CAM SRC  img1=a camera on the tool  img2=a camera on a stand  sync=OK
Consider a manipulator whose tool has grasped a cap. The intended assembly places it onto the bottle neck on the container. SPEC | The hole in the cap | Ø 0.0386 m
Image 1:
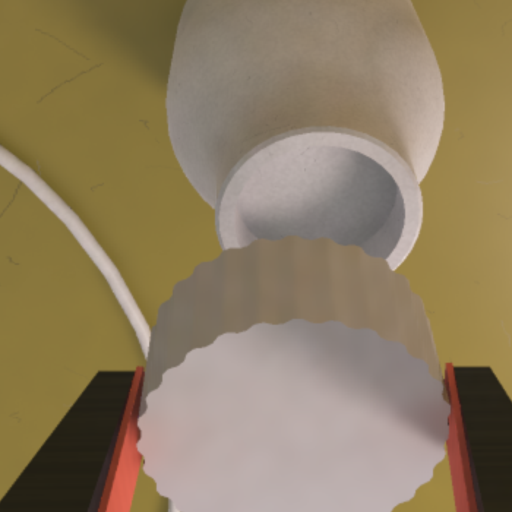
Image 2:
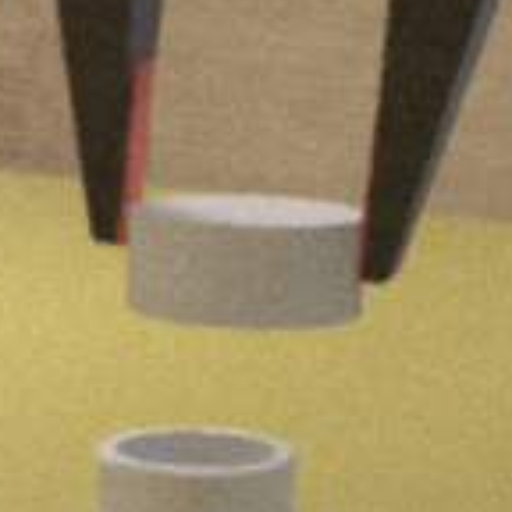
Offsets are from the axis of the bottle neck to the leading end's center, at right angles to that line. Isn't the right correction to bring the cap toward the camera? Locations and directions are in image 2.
Yes
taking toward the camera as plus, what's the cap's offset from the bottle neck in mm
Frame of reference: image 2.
-5.2 mm
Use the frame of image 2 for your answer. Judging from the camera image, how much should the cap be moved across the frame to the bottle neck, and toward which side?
7.8 mm toward the left
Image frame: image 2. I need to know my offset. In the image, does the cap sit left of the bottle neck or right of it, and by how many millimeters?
Right of it, 7.8 mm
